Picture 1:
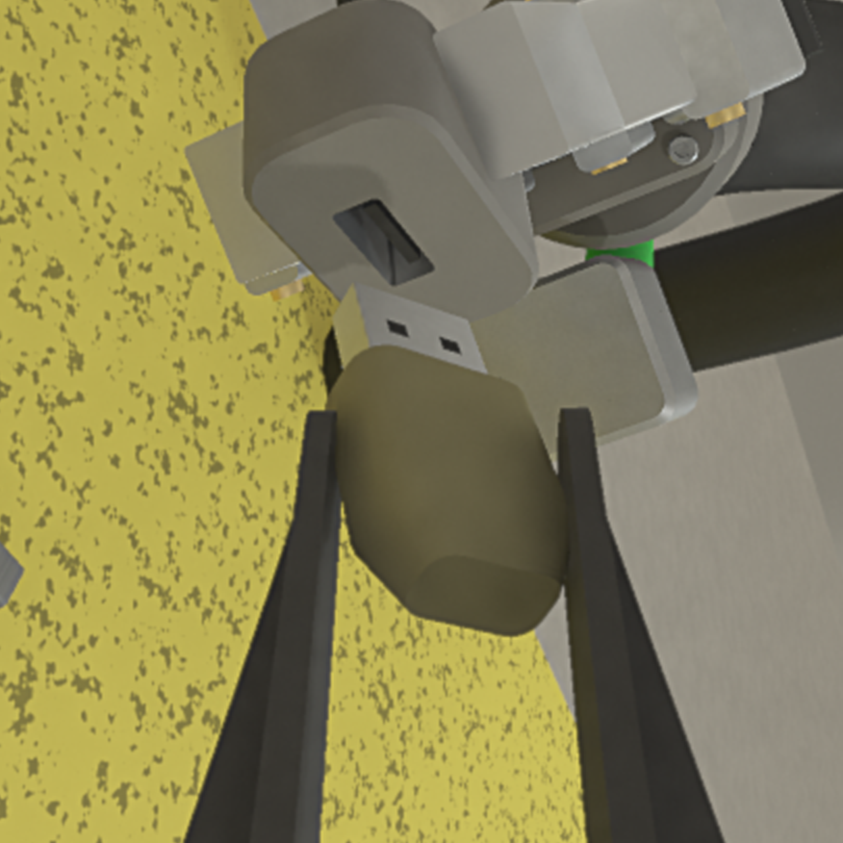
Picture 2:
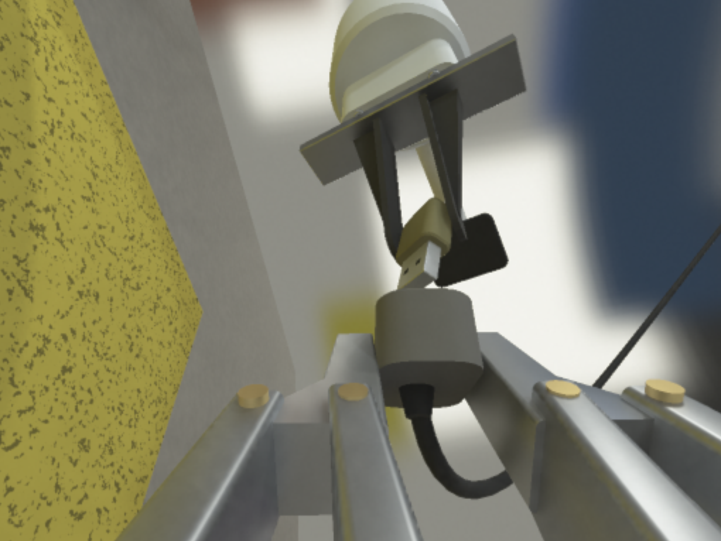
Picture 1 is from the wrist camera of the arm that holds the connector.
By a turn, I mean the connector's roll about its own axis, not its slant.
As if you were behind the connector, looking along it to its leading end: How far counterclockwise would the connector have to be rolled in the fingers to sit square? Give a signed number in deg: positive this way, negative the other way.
30
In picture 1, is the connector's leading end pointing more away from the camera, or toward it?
away
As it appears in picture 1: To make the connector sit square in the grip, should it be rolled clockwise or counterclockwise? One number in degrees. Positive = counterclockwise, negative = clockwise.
30
